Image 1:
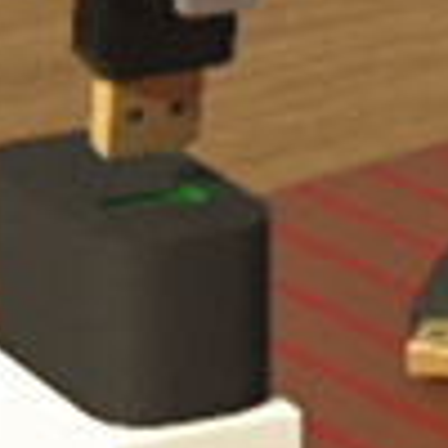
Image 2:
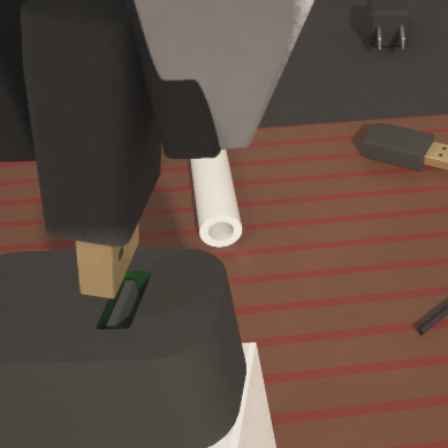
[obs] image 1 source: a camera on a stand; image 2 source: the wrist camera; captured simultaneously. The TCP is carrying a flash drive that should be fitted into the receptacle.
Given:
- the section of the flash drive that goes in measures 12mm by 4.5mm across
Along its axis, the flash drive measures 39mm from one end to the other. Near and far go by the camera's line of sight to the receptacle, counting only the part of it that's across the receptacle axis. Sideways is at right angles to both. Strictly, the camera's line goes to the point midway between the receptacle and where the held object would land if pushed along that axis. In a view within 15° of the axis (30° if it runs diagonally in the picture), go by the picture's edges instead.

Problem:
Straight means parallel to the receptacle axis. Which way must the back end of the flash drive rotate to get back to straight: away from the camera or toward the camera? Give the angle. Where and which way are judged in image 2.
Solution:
Away from the camera, 8°
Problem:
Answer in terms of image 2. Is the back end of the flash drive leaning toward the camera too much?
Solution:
Yes
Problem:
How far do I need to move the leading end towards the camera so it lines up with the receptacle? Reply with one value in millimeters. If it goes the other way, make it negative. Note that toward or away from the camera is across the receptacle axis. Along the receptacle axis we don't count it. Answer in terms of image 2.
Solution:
-0.6
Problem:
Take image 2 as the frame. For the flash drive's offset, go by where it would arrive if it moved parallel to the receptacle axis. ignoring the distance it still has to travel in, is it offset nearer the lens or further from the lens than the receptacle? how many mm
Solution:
nearer the lens, 0.6 mm
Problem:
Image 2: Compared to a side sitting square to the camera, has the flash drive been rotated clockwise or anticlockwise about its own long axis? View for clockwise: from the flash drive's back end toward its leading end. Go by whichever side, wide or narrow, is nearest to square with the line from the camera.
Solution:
clockwise
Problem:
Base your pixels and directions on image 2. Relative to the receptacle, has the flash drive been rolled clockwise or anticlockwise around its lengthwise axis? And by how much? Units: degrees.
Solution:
0°
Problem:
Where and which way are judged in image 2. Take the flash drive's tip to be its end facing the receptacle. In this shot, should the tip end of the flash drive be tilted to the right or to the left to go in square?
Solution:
It should be tilted to the right.
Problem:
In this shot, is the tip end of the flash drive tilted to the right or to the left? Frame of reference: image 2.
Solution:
It's tilted to the left.
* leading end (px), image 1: (144, 143)
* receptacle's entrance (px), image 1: (150, 199)
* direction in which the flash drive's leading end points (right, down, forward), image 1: [-0.15, 0.83, 0.53]
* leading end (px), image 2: (111, 267)
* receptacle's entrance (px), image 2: (125, 298)
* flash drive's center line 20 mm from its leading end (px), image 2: (105, 150)
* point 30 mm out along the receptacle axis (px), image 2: (58, 119)
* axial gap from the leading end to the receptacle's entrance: 6.9 mm
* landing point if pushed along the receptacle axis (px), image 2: (124, 301)
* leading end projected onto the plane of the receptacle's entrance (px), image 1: (145, 200)
